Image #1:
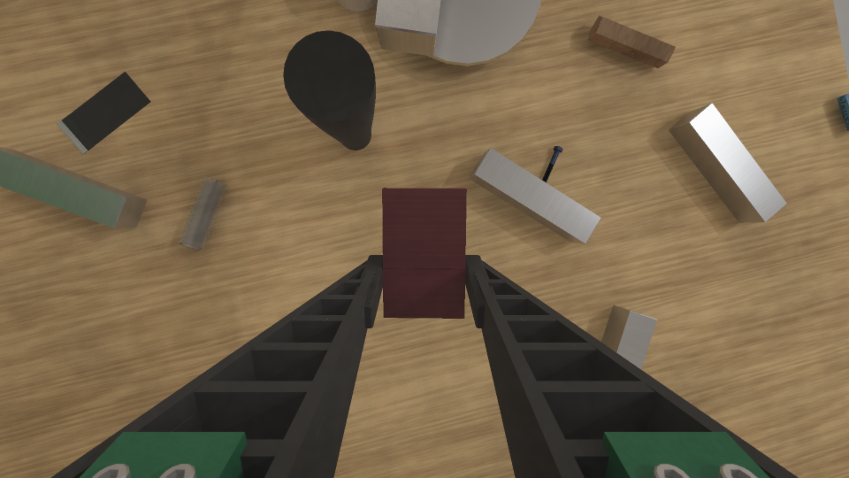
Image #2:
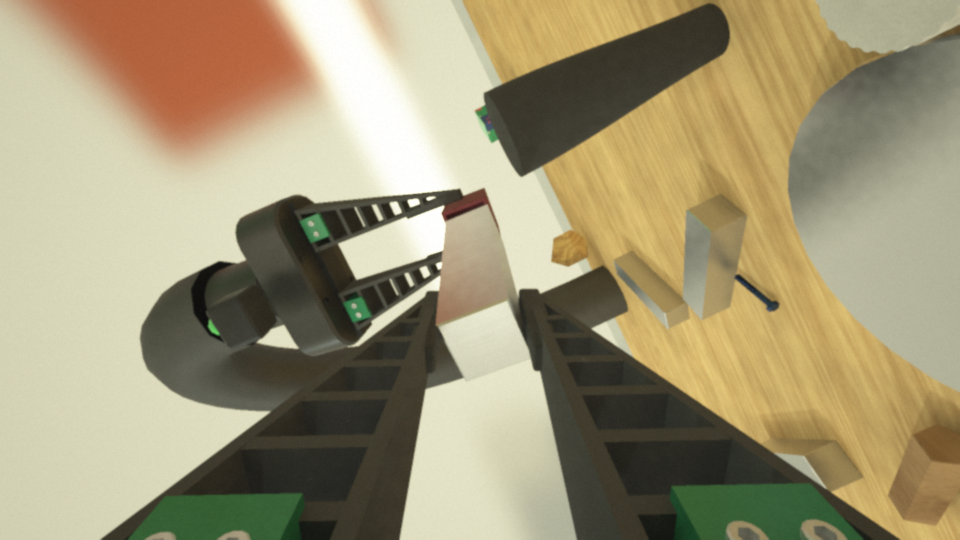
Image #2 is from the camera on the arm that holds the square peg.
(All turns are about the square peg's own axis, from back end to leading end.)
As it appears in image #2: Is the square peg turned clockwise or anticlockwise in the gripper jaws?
Anticlockwise
